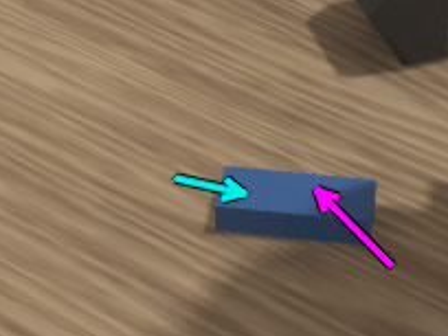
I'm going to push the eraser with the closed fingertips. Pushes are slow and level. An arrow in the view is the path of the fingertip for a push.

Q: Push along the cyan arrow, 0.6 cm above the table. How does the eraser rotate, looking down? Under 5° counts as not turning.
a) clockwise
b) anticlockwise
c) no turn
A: c
